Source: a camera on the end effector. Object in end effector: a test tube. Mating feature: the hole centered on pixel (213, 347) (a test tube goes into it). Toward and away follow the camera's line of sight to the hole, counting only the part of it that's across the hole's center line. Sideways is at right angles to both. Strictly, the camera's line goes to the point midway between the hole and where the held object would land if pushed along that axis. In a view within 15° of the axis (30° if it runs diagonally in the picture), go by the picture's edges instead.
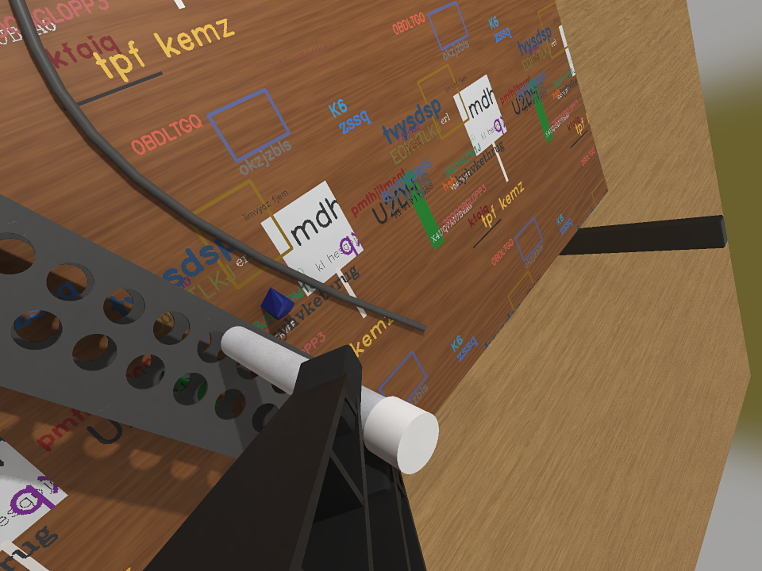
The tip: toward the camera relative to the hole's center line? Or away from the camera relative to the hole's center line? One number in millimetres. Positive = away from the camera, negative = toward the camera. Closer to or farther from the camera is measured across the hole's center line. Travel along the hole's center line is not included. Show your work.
Tip at (235, 341), hole at (213, 347)
Gap along the axis ≈ 8.2 mm
Pushed straight in, it lands at (228, 339)
Its miss has a component of 10.4 px away from the camera
Scale that way ≈ 2.14 px/mm
Offset = 10.4 / 2.14 = 4.9 mm
=> 4.9
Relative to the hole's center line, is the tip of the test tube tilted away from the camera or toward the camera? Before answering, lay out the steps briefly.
If it were straight, the test tube would be seen about 21° from end-on
It's seen about 30° from end-on
Its back end leans 30 - 21 = 9° away from the camera, so its tip points toward the camera
=> Toward
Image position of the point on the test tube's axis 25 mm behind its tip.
(262, 356)
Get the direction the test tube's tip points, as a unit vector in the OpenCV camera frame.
[-0.69, -0.16, 0.70]
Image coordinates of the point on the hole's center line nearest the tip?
(220, 349)
